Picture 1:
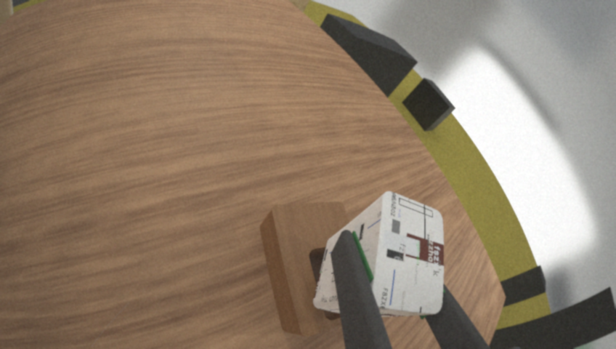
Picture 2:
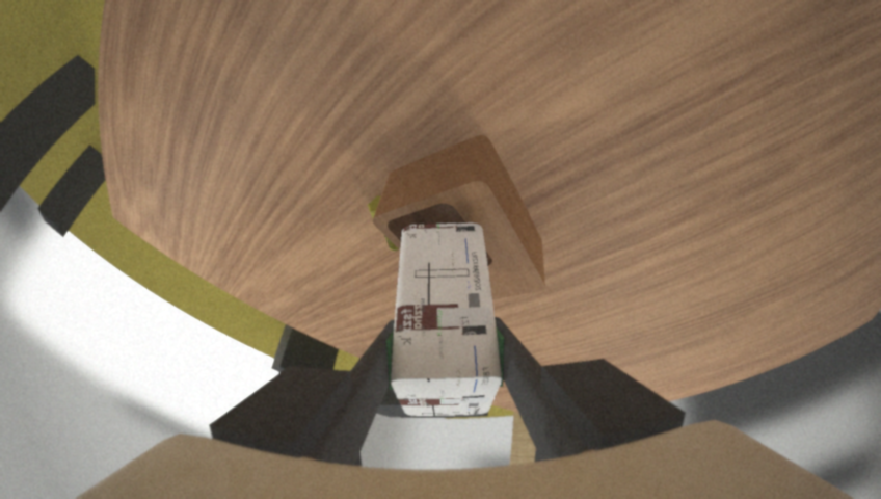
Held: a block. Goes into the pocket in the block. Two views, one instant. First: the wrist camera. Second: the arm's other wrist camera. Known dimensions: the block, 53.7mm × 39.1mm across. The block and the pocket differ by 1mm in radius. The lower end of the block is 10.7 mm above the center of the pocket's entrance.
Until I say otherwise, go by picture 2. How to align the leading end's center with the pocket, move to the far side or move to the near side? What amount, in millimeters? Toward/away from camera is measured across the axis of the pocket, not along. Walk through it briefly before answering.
Picture 2: leading end at [443, 260], pocket at [441, 244]
Picture 1: leading end at [345, 277], pocket at [340, 280]
Let g be the gap along the axis, d the offset away from picture 2's camera, and s the offset to the right in picture 2
s ≈ 2.0 mm
In picture 2 it looks 8.2 mm out along the axis: 0.79 g + 0.62 d = 8.2
In picture 1 it looks -0.9 mm across the axis (down is positive): -0.81 d - 0.59 s = -0.9
Solving: g = 10.7 mm, d = -0.3 mm
Answer: 0.3 mm to the far side

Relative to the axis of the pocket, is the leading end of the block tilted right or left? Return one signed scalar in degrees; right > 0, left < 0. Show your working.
Leading end at [443, 260]
50 mm back along its center line: [445, 345]
If it were straight, that would be at [429, 348]
The difference has a component of 14.9 px right
At about 2.23 px/mm, that's 14.9 / 2.23 = 6.7 mm
Its rear end leans asin(6.7 / 50) = 8° that way, so its leading end points left
Answer: -8

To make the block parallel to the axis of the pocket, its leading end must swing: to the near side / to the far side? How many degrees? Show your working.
If it were straight, the block would be seen about 55° from end-on
It's seen about 49° from end-on
Its rear end leans 55 - 49 = 6° to the near side, so its leading end points to the far side
Answer: 6 deg to the near side

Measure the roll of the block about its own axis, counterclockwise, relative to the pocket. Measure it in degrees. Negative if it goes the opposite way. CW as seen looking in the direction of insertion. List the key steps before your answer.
Across its leading end, its midline runs from [406, 261] to [479, 259]
Matched to the pocket, that would run from [412, 272] to [476, 247]
So it's rolled about 29° clockwise
Answer: -29

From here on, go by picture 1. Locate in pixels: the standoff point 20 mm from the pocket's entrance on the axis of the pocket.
[355, 275]

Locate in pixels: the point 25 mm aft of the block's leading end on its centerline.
[362, 271]

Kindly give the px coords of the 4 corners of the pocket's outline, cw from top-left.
[307, 250], [350, 242], [369, 305], [326, 322]

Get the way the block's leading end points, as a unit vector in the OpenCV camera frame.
[-0.27, 0.52, 0.81]

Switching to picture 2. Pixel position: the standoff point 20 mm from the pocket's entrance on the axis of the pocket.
[436, 274]

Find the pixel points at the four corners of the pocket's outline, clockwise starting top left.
[382, 223], [449, 200], [496, 264], [436, 277]

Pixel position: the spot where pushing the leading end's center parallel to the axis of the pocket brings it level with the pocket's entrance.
[445, 244]

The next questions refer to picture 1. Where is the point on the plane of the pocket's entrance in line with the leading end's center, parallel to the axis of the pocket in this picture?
[337, 279]

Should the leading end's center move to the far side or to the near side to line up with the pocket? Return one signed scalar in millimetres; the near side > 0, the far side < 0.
-1.8

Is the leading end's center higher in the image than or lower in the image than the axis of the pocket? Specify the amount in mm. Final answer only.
0.9 mm higher
